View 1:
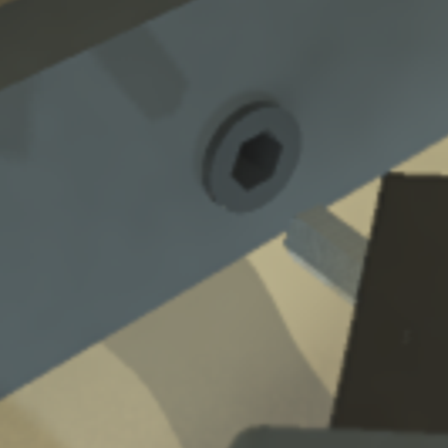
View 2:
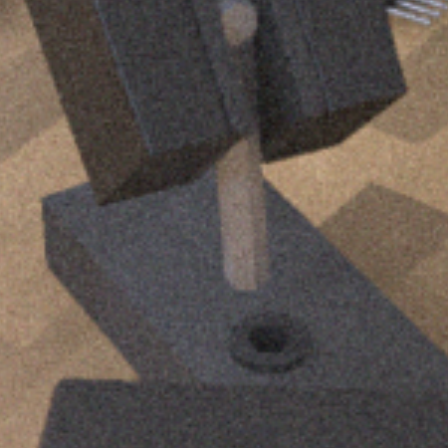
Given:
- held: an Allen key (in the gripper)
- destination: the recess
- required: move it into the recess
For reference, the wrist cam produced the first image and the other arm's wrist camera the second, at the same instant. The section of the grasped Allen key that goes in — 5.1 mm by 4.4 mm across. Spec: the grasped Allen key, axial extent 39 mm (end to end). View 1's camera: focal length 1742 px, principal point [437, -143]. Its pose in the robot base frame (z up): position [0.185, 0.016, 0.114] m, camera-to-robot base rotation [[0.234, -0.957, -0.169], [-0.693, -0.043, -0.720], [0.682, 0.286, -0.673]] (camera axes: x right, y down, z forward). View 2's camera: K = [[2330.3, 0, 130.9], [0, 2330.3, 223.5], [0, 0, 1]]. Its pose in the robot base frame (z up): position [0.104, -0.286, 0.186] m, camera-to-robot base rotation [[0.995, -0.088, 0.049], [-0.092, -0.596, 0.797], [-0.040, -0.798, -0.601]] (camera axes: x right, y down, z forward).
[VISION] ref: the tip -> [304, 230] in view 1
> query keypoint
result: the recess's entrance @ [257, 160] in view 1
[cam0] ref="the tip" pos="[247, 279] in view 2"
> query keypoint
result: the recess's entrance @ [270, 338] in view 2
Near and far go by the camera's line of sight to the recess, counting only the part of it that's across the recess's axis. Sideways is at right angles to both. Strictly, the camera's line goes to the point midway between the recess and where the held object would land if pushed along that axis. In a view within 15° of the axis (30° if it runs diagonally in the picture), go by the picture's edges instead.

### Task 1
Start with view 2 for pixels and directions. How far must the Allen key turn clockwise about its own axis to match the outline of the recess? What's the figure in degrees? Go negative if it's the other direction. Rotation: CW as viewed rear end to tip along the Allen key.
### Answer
-6
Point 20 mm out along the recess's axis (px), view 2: [269, 199]
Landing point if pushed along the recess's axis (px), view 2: [248, 335]
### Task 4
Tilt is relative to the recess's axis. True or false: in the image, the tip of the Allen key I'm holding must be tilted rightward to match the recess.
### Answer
False
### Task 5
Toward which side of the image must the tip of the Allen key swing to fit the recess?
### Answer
Left
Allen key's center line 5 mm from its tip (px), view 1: [344, 260]
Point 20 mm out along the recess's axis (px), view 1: [417, 265]
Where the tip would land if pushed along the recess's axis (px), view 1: [242, 187]
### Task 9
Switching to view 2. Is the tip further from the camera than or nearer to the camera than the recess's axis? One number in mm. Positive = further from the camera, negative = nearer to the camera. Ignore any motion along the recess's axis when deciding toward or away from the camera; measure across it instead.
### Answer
0.7
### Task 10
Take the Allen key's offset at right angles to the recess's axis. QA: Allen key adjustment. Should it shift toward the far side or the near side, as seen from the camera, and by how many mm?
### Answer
Near side, 0.7 mm
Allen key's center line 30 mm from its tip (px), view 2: [230, 61]
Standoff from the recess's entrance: 8.3 mm
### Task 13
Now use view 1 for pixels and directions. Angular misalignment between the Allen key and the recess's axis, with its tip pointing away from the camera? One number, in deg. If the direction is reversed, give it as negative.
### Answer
-2
